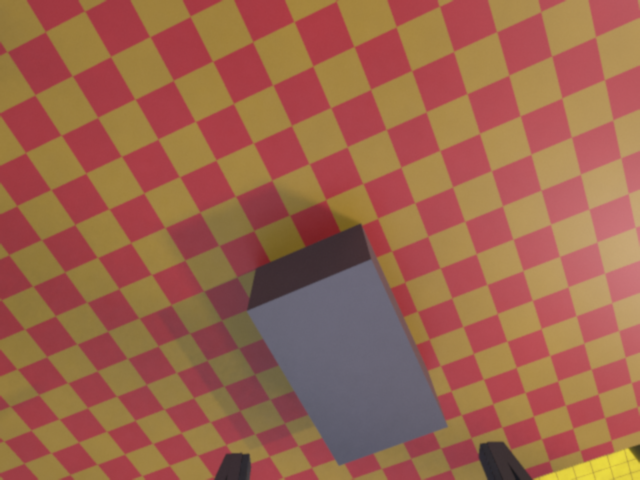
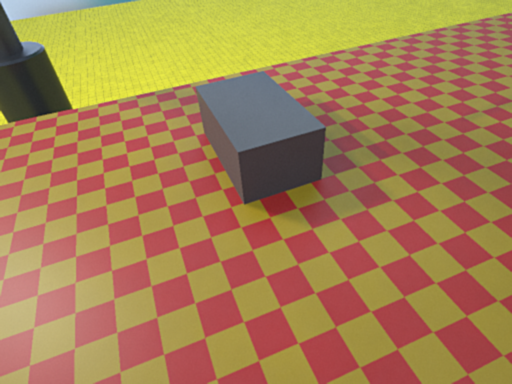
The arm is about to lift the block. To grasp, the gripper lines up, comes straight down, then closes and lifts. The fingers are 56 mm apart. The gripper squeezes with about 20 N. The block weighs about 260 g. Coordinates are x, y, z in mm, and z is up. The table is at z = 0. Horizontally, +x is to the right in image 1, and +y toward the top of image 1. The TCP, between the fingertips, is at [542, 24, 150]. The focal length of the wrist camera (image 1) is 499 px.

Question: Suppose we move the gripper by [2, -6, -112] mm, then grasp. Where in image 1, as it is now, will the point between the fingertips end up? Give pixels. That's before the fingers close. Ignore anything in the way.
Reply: [342, 272]

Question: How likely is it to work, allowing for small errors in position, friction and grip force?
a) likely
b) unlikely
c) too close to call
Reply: b
